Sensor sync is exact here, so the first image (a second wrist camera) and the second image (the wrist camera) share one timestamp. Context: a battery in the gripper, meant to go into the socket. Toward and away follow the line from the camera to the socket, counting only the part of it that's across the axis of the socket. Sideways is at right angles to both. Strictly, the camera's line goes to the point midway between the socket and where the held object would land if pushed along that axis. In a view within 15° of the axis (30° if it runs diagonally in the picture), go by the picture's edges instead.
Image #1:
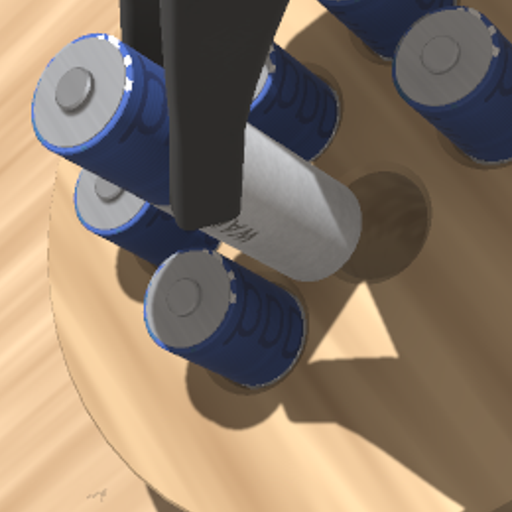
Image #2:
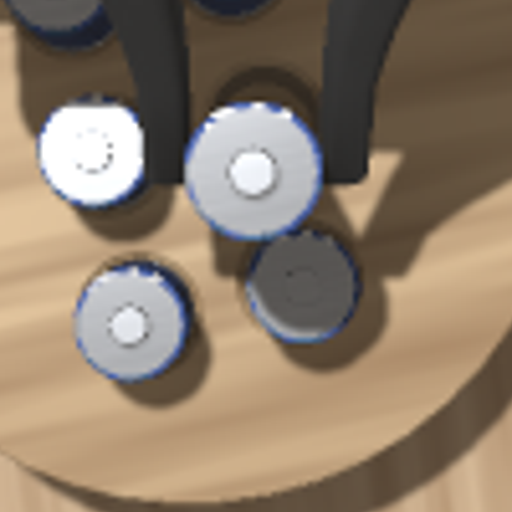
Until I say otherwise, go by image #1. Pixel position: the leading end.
(316, 230)
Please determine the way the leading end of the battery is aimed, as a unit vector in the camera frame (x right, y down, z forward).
[0.59, 0.35, 0.73]
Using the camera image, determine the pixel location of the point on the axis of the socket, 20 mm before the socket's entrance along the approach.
(298, 171)
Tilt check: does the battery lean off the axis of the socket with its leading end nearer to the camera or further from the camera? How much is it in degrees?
Nearer, 2°
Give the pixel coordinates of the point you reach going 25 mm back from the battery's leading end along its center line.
(209, 168)
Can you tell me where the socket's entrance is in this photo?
(371, 222)
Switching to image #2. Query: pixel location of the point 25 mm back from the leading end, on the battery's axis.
(257, 167)
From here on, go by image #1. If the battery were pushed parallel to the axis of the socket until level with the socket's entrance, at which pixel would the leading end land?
(332, 241)
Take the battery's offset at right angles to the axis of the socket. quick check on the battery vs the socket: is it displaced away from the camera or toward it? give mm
away from the camera, 3.4 mm
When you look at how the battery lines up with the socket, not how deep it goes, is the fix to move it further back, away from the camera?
No
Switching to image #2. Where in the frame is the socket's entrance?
(265, 120)
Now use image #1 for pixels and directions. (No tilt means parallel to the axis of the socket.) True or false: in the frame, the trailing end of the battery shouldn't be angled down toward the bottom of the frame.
True
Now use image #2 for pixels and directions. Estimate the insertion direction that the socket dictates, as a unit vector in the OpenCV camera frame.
[0.00, 0.03, 1.00]
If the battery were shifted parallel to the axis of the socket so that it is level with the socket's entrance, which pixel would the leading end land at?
(260, 165)
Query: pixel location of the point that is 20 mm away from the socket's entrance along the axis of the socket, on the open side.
(266, 112)
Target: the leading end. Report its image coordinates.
(260, 164)
